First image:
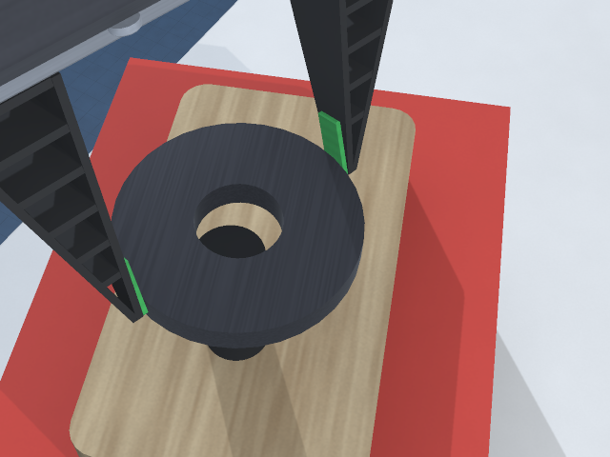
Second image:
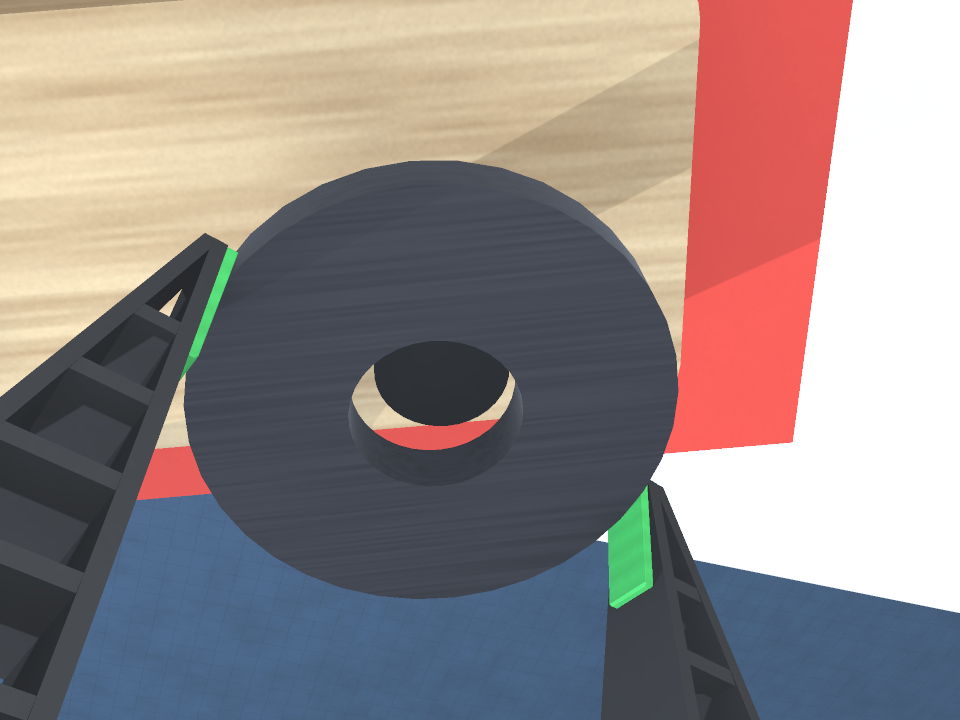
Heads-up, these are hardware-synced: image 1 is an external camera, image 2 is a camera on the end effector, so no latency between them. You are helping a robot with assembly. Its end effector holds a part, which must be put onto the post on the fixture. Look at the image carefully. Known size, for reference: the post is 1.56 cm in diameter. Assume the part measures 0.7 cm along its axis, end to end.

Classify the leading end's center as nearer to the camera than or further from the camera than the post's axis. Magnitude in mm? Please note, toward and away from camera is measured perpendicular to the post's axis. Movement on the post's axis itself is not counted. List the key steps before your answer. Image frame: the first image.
The first image: leading end at (239,238), post at (229,254)
The second image: leading end at (432,382), post at (442,371)
Let g be the gap along the axis, d the offset away from the first image's camera, and s the offset to the right in the first image
s ≈ 2.4 mm
In the first image it looks 3.2 mm out along the axis: 0.56 g + 0.83 d - 0.01 s = 3.2
In the second image it looks -1.1 mm across the axis (right is positive): -0.95 d - 0.31 s = -1.1
Solving: g = 5.2 mm, d = 0.4 mm
Answer: 0.4 mm further

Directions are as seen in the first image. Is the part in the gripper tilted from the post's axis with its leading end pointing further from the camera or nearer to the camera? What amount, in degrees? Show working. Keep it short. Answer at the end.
Leading end at (239,238)
10 mm back along its center line: (238,210)
If it were straight, that would be at (236,209)
The difference has a component of 1.6 px nearer to the camera
At about 4.0 px/mm, that's 1.6 / 4.0 = 0.4 mm
Its tail end leans asin(0.4 / 10) = 2° that way, so its leading end points further from the camera
Answer: 2 deg further

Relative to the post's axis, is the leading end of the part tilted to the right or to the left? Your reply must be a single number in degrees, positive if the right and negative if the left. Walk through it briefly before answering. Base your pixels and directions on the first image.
Leading end at (239,238)
10 mm back along its center line: (238,210)
If it were straight, that would be at (236,209)
The difference has a component of 1.4 px to the right
At about 5.03 px/mm, that's 1.4 / 5.03 = 0.3 mm
Its tail end leans asin(0.3 / 10) = 2° that way, so its leading end points to the left
Answer: -2

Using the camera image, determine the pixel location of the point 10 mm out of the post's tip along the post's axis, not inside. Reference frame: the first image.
(226,227)

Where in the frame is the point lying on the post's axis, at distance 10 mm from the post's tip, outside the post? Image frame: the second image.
(445,423)

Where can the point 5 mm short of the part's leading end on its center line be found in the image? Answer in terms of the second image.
(435,407)

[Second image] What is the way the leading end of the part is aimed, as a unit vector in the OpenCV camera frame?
[-0.09, -0.51, 0.85]

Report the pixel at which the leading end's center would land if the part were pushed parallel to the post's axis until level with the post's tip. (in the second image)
(431,356)

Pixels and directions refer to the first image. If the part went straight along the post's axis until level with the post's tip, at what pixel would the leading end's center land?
(240,252)
